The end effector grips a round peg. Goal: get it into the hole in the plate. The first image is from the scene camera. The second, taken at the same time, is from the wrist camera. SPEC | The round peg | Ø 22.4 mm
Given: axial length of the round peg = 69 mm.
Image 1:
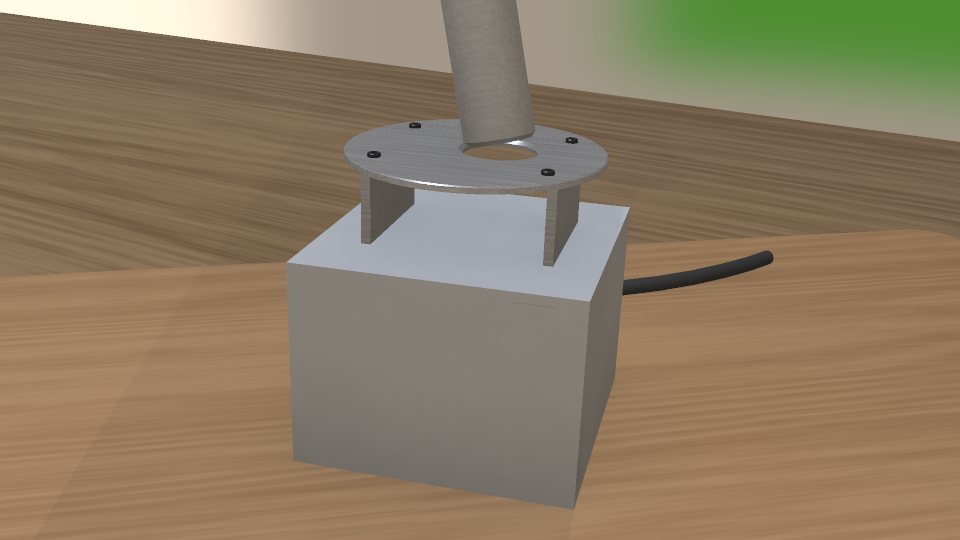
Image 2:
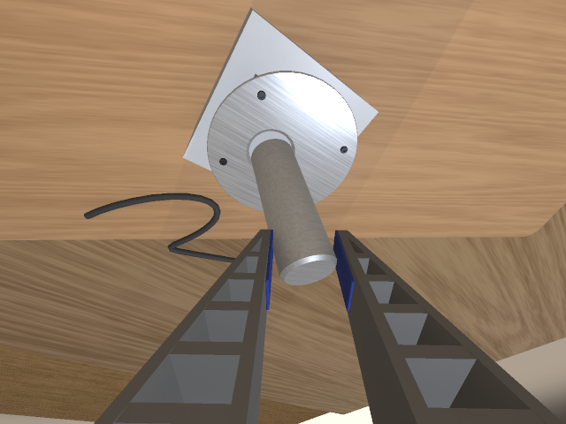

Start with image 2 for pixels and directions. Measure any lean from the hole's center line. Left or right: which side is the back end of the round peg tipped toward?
Right
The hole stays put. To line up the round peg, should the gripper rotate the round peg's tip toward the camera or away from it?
Rotate the tip 13.3° away from the camera.
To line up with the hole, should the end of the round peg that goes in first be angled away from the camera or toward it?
away
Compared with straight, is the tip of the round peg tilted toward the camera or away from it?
The tip is tilted 13.3° toward the camera.
